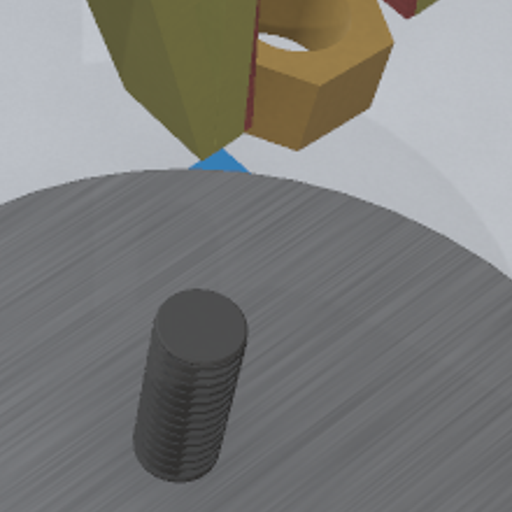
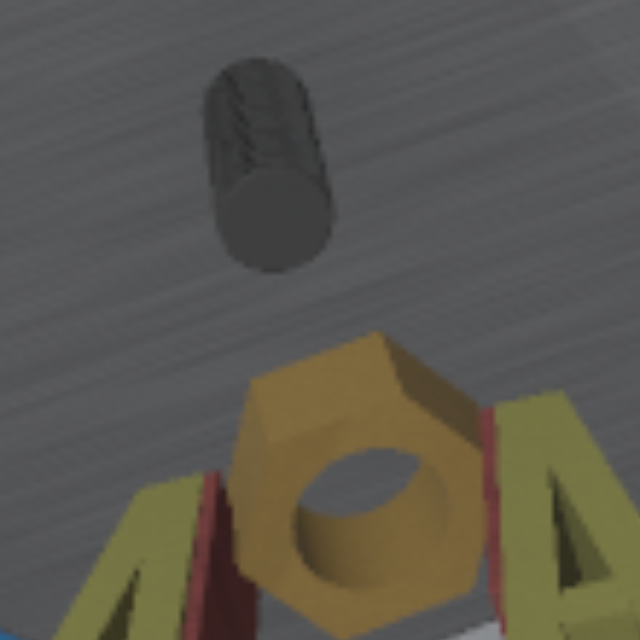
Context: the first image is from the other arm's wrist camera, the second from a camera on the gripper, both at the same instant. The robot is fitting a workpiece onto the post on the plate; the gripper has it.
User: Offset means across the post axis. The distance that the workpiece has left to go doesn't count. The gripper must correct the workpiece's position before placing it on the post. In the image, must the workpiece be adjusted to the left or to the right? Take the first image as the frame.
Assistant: To the left
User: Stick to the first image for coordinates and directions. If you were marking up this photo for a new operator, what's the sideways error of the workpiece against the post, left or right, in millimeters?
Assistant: Right, 1.3 mm
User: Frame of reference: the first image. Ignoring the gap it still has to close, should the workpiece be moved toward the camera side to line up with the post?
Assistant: Yes
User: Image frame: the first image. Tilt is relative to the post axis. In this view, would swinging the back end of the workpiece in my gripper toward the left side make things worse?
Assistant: No
